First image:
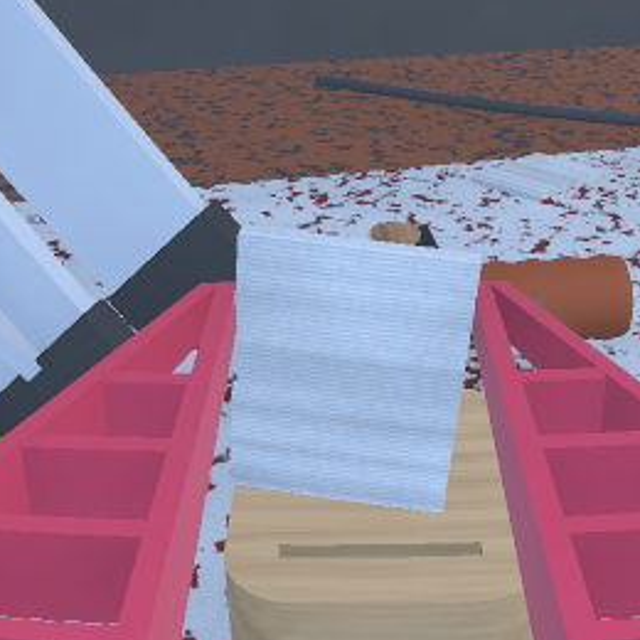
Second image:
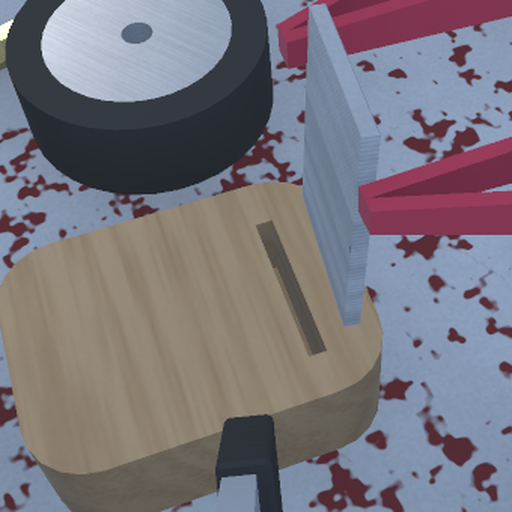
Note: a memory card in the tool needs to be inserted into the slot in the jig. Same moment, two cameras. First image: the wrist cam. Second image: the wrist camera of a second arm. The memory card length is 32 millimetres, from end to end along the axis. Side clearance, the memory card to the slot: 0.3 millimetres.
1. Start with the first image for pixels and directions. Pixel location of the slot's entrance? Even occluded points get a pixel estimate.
(380, 550)
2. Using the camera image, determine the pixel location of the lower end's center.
(336, 494)
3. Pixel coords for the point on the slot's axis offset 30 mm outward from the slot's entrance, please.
(380, 329)
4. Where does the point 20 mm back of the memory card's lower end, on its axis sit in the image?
(350, 345)
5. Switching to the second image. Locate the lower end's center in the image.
(329, 257)
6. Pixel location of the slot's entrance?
(289, 285)
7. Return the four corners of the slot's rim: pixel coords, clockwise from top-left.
(255, 225), (272, 220), (327, 350), (308, 356)
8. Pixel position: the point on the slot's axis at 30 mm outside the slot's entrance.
(277, 149)
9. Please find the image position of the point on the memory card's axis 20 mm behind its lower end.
(336, 146)
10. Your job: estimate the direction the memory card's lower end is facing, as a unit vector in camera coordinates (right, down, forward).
[-0.04, 0.67, 0.74]
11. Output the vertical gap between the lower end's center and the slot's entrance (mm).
11.5
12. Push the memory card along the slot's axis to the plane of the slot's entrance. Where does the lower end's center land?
(330, 303)
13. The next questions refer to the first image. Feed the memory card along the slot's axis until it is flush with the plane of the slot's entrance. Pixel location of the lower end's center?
(337, 573)
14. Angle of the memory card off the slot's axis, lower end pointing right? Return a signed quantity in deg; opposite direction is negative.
-5
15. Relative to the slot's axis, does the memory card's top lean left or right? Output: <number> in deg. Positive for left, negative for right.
-5
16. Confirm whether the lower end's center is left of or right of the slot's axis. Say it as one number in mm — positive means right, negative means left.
-5.1
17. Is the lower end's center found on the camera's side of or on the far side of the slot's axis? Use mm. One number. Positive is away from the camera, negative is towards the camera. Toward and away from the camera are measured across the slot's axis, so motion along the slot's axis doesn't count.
-4.5
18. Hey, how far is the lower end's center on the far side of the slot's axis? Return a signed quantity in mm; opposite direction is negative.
-4.5
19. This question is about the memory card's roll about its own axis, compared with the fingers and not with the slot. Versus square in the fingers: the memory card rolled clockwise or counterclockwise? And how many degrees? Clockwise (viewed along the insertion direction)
7° clockwise
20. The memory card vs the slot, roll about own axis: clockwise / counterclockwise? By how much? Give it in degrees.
7° clockwise
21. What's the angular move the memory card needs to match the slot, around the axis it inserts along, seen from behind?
7 degrees counterclockwise
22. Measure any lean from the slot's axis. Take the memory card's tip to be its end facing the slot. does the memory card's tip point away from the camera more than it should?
yes
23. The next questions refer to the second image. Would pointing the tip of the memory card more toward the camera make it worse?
Yes
